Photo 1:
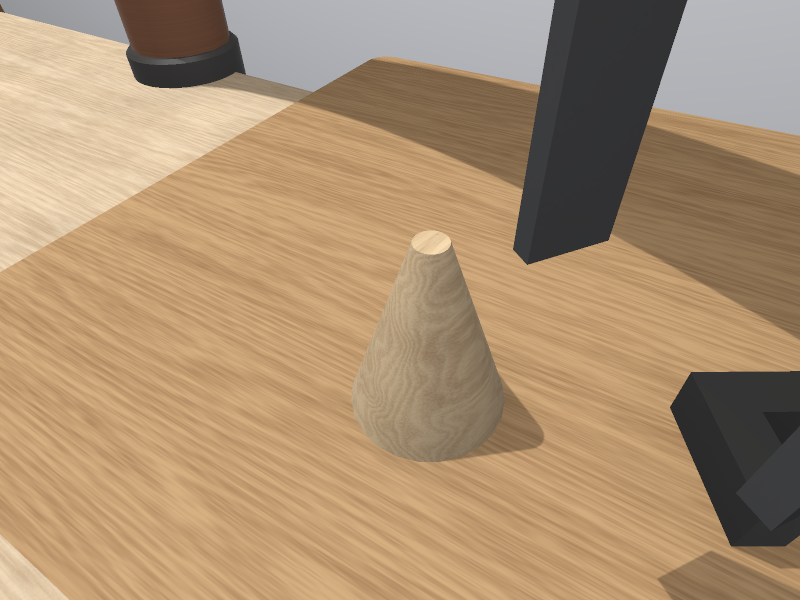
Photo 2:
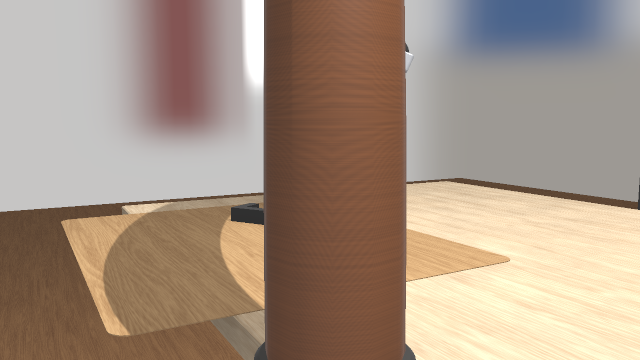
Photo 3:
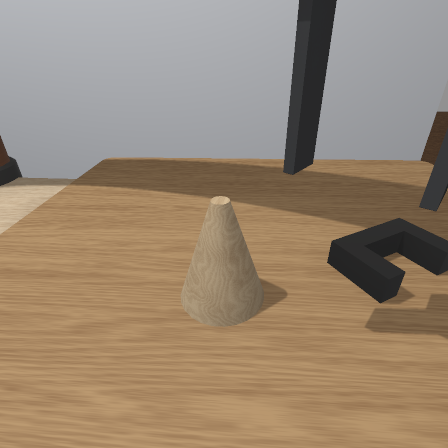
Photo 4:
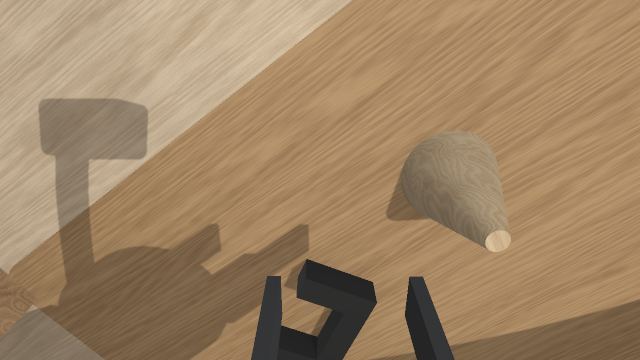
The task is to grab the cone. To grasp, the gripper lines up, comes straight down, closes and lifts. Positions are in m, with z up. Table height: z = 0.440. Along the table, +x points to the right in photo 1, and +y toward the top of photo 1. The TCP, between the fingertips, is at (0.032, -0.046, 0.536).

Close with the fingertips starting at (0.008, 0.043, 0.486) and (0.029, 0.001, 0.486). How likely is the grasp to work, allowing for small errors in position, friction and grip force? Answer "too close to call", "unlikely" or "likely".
unlikely
